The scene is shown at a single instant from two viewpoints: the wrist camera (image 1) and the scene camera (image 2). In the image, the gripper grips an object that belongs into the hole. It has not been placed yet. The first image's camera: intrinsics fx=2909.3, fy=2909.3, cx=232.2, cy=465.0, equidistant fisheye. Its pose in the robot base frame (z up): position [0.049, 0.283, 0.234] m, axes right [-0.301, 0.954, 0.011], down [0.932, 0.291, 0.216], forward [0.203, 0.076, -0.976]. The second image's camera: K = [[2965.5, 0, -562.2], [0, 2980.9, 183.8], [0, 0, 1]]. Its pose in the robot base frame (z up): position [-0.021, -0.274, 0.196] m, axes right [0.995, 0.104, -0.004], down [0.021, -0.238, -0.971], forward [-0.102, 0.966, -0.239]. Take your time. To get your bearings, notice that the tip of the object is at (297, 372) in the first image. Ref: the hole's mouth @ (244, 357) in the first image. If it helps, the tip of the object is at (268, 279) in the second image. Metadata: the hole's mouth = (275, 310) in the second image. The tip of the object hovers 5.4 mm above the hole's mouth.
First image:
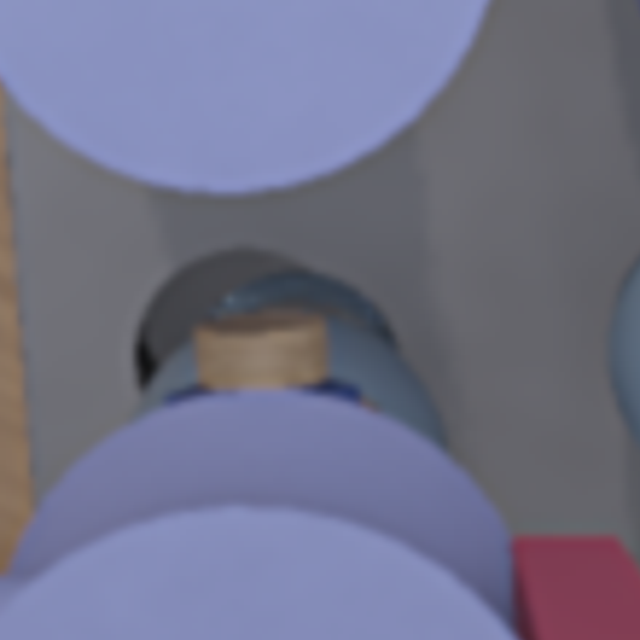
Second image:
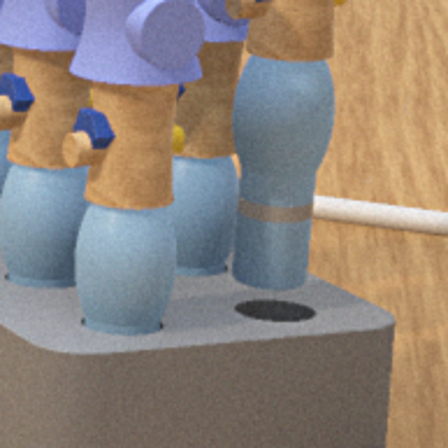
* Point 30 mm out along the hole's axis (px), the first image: (251, 446)
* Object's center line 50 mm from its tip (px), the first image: (278, 547)
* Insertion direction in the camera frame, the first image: [-0.01, -0.22, 0.98]
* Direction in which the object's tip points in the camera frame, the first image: [0.04, -0.21, 0.98]
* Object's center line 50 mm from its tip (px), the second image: (290, 29)
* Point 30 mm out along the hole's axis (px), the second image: (285, 160)
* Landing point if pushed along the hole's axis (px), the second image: (267, 305)
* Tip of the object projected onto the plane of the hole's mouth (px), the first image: (294, 357)

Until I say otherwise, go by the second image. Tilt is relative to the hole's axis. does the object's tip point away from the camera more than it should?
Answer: yes

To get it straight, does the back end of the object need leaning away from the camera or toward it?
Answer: Away from the camera

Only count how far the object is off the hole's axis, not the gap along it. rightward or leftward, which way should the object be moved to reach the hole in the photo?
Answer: rightward

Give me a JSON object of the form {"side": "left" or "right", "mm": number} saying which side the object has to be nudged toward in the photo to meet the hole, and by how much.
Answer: {"side": "right", "mm": 1.6}

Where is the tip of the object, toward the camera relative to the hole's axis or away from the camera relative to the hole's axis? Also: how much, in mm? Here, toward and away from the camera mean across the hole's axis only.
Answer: Away, 3.2 mm

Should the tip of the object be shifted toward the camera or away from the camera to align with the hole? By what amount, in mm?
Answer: Toward, 3.2 mm
